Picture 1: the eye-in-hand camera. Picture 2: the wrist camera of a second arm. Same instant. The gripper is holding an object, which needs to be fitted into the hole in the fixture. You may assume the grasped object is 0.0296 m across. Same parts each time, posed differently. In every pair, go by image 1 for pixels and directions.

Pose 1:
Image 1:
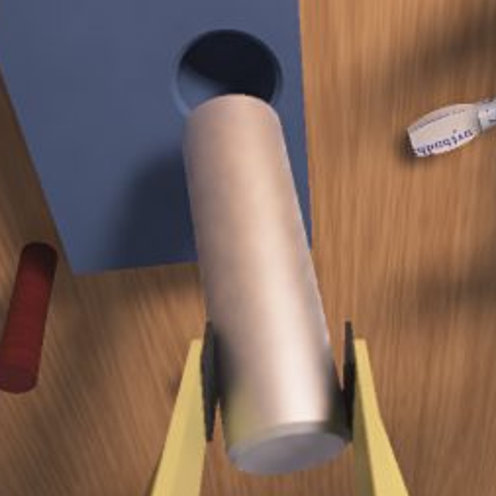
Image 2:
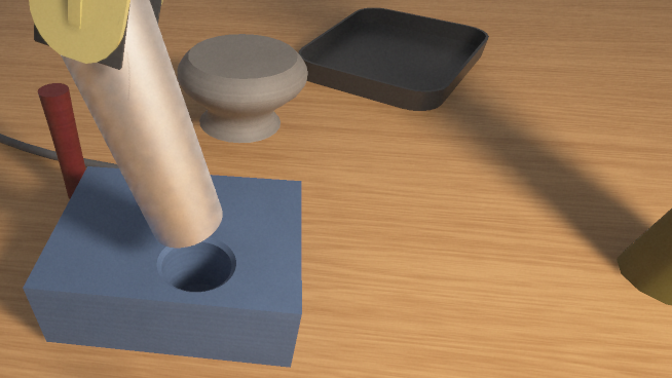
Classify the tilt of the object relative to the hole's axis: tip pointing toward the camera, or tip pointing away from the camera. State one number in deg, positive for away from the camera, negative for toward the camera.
-15
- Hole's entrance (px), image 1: (226, 83)

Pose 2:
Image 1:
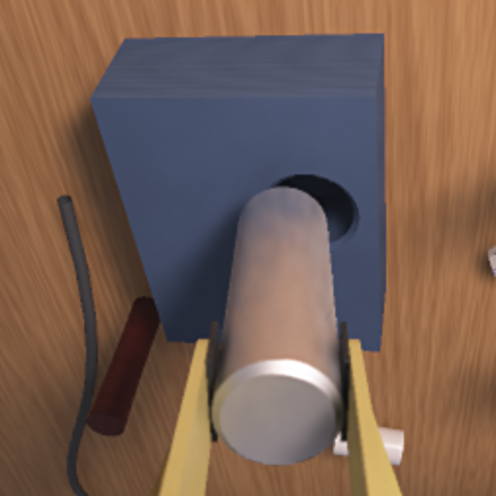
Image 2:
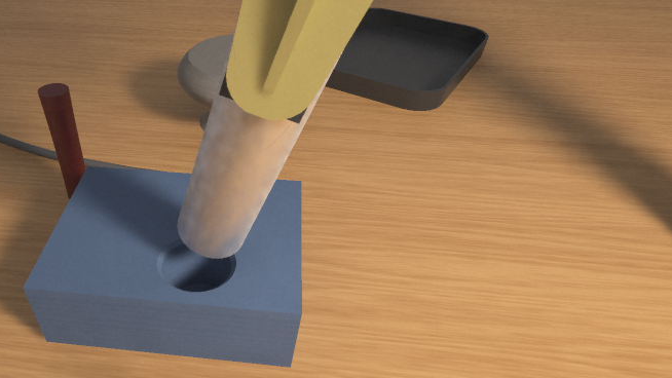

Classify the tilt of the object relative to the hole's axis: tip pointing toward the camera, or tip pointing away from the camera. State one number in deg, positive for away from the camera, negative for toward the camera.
+18
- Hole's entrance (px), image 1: (308, 215)

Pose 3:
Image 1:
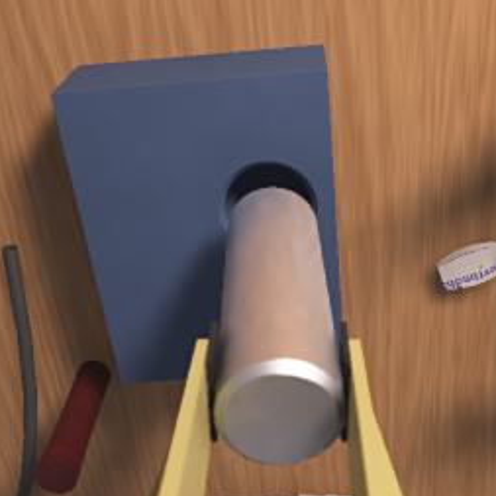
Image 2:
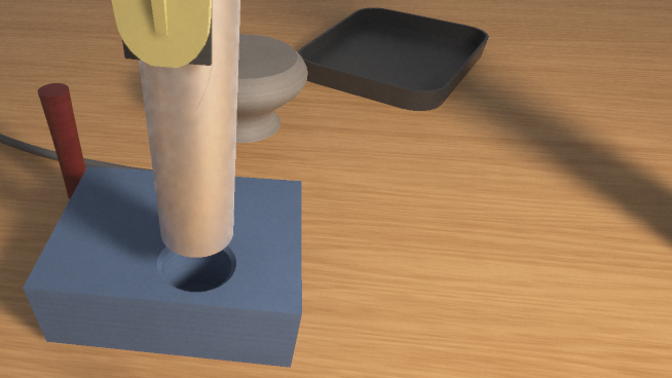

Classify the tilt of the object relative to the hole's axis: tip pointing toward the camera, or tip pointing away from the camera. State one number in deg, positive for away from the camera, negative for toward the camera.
0
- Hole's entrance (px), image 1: (268, 209)

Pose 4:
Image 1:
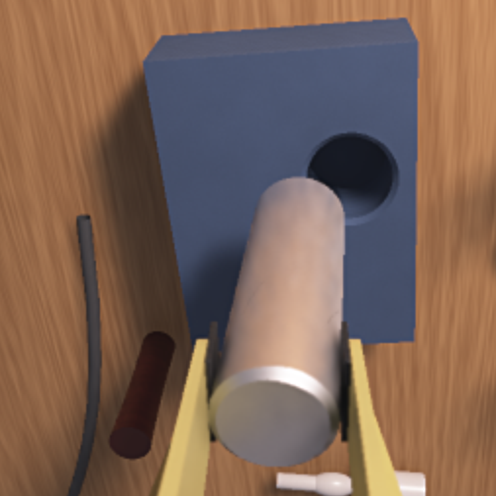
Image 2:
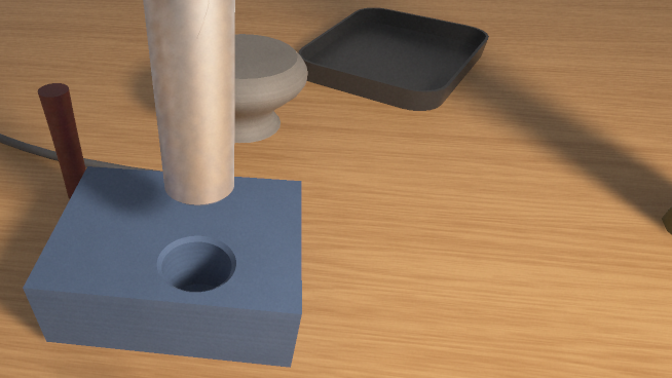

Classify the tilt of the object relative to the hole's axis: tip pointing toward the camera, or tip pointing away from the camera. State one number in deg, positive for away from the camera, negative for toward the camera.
-2
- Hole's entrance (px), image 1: (349, 180)

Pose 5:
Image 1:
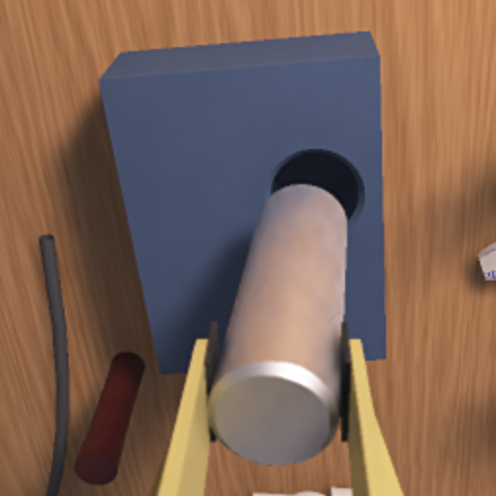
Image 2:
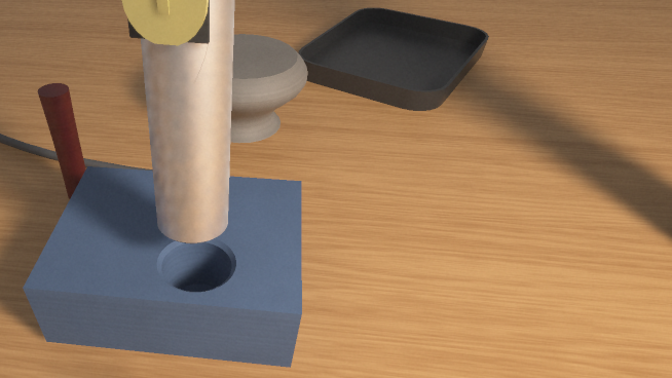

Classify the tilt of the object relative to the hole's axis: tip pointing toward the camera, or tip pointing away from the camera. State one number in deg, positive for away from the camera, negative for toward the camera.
0
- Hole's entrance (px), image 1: (314, 197)
